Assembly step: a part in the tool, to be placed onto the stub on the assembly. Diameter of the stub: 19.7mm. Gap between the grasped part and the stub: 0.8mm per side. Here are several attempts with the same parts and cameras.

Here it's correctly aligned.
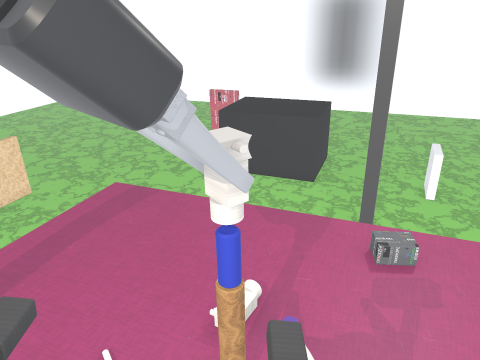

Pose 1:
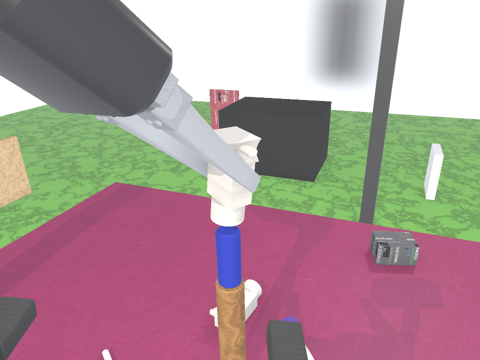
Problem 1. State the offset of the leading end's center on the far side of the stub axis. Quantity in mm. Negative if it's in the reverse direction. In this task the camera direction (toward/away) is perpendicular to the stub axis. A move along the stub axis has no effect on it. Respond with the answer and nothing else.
-4
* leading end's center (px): (227, 217)

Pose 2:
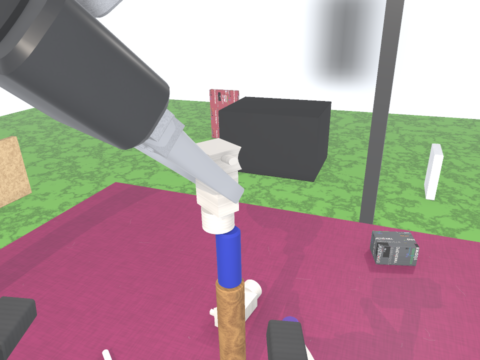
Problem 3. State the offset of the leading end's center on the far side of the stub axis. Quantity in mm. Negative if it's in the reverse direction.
4
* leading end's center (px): (218, 225)

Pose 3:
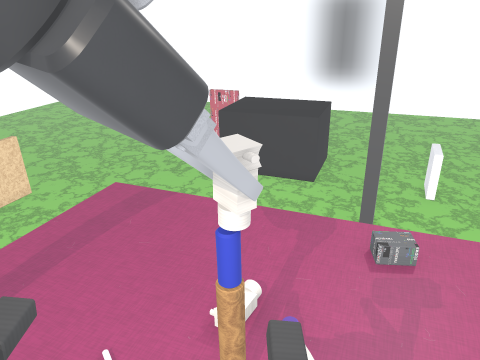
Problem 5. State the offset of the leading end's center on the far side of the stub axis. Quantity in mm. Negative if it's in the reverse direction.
2
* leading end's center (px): (234, 222)

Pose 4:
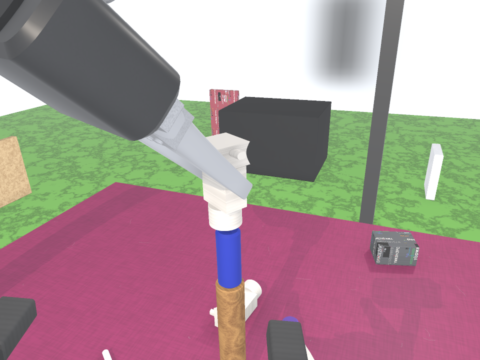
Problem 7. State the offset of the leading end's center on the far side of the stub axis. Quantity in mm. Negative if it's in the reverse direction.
-1
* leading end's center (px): (225, 222)

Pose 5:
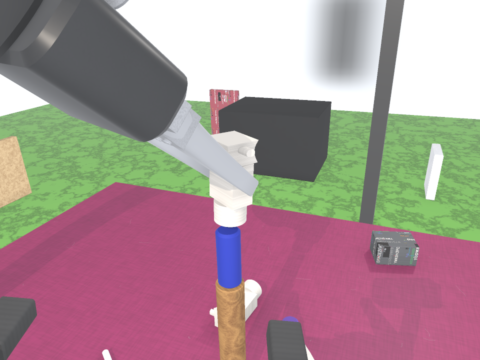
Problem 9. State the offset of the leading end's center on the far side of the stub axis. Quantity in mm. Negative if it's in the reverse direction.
4
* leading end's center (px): (230, 219)

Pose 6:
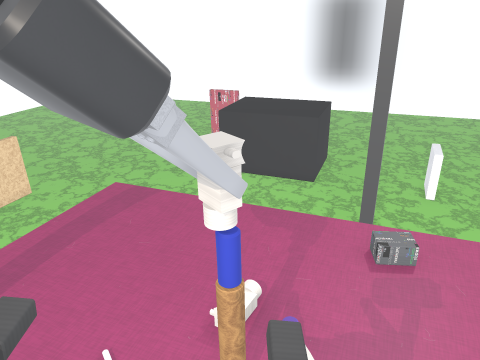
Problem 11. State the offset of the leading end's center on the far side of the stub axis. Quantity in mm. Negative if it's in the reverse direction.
-4
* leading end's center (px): (220, 222)

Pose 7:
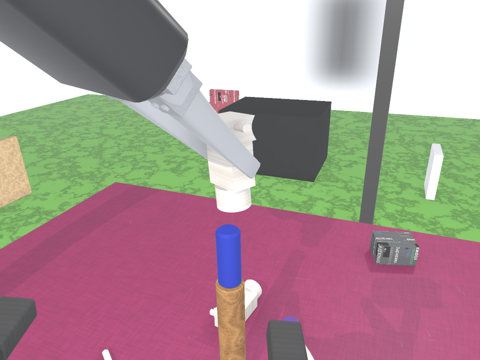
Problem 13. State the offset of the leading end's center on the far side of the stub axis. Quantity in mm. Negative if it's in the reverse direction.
-6
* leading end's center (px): (234, 205)
